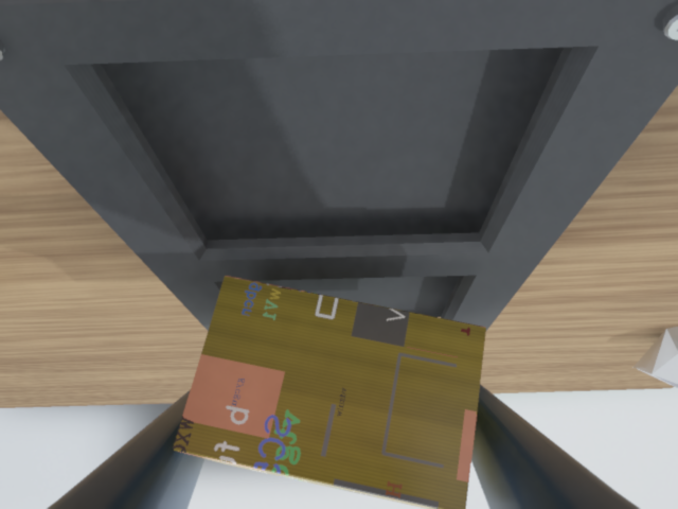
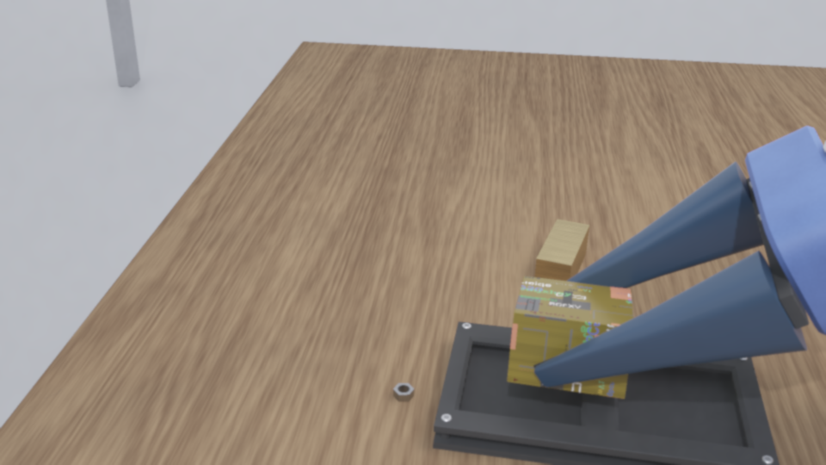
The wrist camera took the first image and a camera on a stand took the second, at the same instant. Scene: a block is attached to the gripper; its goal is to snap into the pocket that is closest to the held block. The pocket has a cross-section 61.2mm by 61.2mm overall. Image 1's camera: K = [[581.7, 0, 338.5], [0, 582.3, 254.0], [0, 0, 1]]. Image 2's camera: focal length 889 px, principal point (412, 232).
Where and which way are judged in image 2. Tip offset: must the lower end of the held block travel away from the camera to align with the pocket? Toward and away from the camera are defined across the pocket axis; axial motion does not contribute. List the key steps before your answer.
Image 2: leading end at (567, 366), pocket at (523, 377)
Image 1: leading end at (350, 334), pocket at (347, 315)
Let g be the gap along the axis, d the offset away from image 2's camera, and s the offset to the right in image 2
s ≈ 21.6 mm
In image 2 it looks 8.2 mm out along the axis: 0.8 g + 0.61 d - 0.02 s = 8.2
In image 1 it looks 0.8 mm across the axis (right is positive): -1.0 d = 0.8
Solving: g = 11.4 mm, d = -0.8 mm
Answer: Yes

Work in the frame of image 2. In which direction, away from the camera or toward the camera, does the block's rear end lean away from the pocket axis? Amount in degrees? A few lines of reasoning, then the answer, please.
If it were straight, the block would be seen about 54° from end-on
It's seen about 66° from end-on
Its rear end leans 66 - 54 = 12° away from the camera, so its leading end points toward the camera
Answer: Away, 12°

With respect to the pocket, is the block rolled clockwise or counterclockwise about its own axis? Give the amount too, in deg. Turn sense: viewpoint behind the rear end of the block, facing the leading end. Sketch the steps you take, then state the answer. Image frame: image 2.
Across its leading end, its midline runs from (512, 359) to (623, 374)
Matched to the pocket, that would run from (512, 359) to (623, 373)
So it's rolled about 2° clockwise
Answer: Clockwise, 2°

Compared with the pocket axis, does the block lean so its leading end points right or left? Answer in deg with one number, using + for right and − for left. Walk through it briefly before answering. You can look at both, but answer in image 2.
Leading end at (567, 366)
30 mm back along its center line: (573, 312)
If it were straight, that would be at (573, 318)
The difference has a component of 0.3 px right
At about 2.02 px/mm, that's 0.3 / 2.02 = 0.1 mm
Its rear end leans asin(0.1 / 30) = 0° that way
Answer: 0

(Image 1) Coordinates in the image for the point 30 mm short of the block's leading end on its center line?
(326, 454)

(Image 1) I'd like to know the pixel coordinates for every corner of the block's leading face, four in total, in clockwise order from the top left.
(224, 274), (486, 326), (441, 377), (258, 339)

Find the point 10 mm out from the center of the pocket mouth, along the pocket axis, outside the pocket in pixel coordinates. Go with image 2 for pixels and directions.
(525, 362)

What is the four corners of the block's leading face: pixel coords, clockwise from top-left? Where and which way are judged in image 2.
(517, 338), (622, 353), (624, 399), (506, 382)

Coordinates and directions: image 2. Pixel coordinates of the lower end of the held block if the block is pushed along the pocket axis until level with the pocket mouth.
(565, 384)

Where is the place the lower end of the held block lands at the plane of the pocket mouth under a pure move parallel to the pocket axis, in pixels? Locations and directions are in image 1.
(349, 292)

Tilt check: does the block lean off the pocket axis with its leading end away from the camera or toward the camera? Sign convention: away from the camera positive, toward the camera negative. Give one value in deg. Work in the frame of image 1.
0
